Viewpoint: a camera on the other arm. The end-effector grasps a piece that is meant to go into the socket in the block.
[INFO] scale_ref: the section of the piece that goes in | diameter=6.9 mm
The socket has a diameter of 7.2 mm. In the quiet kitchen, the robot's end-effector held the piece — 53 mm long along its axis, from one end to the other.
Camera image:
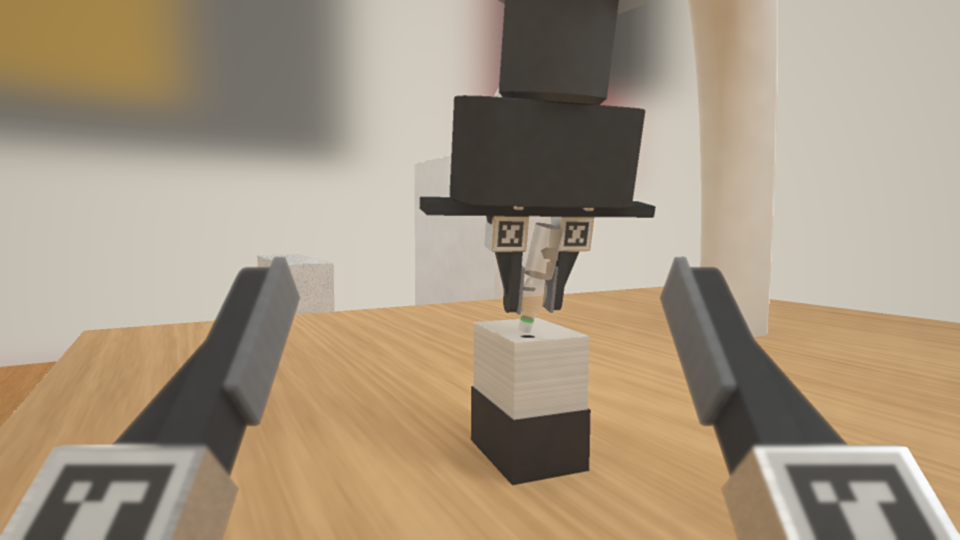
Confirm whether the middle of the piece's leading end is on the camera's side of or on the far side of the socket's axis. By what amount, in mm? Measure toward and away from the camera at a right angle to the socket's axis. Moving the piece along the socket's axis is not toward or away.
Can't tell exactly from this view: somewhere between 0.0 mm and 10.0 mm to the far side. A closer look or another angle would help.
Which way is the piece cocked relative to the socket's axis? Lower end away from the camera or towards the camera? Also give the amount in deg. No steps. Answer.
Away, 9 deg
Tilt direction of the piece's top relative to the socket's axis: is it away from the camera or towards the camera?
Towards
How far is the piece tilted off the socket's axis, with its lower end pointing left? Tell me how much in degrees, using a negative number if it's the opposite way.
12
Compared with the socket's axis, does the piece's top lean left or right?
Right
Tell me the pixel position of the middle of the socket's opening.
(527, 336)
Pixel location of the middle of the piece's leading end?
(524, 330)
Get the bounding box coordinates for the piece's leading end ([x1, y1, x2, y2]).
[517, 327, 531, 332]
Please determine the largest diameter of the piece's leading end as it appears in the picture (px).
14 px
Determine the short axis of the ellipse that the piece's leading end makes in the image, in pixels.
5 px
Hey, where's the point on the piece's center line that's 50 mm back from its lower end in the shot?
(548, 232)
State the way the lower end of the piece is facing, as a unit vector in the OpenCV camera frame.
[-0.20, 0.95, 0.26]
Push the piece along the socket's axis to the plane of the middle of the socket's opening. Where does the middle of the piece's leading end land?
(524, 334)
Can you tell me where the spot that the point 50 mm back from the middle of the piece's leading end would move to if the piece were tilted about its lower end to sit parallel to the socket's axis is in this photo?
(525, 228)
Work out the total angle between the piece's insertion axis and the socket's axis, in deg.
15 deg
